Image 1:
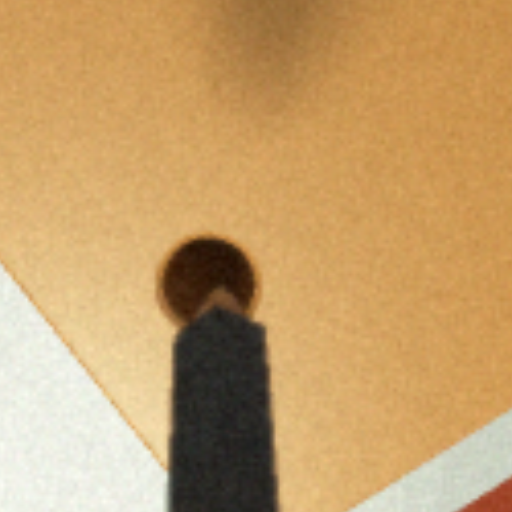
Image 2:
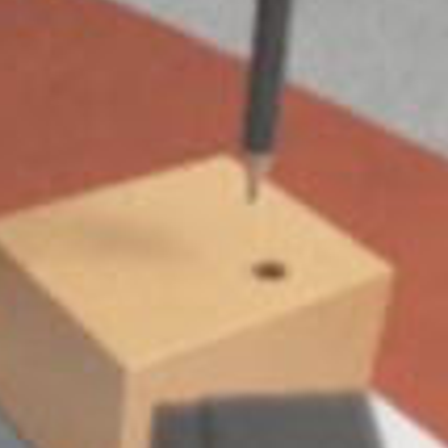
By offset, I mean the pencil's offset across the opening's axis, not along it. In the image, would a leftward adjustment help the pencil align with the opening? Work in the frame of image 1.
Yes

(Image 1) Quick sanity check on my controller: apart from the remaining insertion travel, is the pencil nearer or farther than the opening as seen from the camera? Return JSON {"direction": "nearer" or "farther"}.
{"direction": "nearer"}
